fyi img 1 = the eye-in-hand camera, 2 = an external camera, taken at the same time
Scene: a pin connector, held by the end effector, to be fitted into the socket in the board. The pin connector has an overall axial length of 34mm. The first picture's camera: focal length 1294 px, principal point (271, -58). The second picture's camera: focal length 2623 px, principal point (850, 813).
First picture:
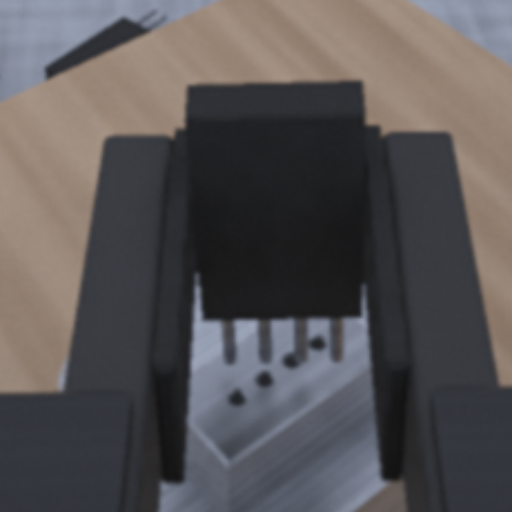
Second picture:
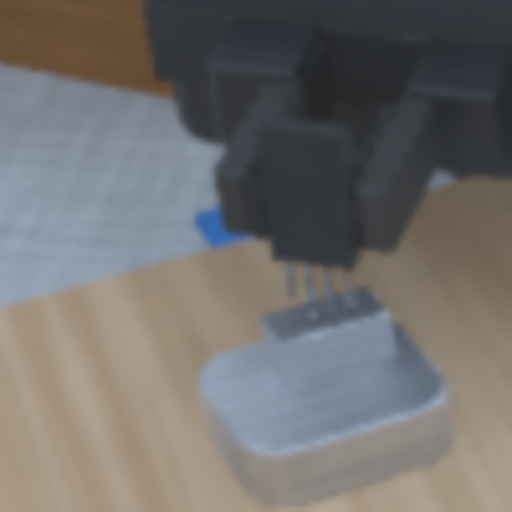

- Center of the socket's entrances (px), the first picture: (278, 369)
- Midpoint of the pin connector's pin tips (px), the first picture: (283, 358)
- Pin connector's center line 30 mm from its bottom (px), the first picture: (276, 134)
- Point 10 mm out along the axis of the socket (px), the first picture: (279, 300)
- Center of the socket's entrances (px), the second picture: (323, 313)
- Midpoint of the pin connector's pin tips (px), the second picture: (320, 300)
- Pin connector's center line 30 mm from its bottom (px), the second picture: (305, 148)
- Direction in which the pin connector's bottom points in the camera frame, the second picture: [-0.05, 0.74, 0.67]
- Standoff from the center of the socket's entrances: 2.4 mm
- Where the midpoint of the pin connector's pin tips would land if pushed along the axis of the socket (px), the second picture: (322, 312)
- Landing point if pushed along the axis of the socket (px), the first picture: (283, 374)
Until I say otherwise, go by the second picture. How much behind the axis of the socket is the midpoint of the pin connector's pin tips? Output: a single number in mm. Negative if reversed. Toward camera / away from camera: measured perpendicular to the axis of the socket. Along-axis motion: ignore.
0.7
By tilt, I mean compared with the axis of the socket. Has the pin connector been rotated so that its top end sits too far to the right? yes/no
yes
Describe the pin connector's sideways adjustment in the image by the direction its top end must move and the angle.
Left, 3°
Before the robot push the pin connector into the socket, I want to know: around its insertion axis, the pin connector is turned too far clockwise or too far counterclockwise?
Too far clockwise
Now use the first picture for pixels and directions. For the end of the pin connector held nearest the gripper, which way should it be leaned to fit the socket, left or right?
right
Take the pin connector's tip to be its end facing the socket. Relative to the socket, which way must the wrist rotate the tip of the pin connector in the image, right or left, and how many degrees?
Left, 2 degrees
